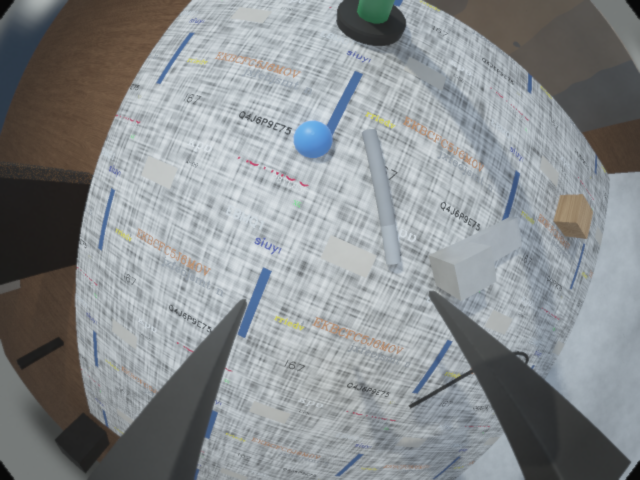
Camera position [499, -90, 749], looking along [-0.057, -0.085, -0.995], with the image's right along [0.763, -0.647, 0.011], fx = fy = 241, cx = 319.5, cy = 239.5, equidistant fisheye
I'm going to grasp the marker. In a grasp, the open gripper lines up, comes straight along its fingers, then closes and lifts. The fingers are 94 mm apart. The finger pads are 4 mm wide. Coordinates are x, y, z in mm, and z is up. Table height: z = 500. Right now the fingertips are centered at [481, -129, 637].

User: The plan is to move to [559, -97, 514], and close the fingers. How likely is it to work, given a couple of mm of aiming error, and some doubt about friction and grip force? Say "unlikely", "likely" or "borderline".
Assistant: unlikely
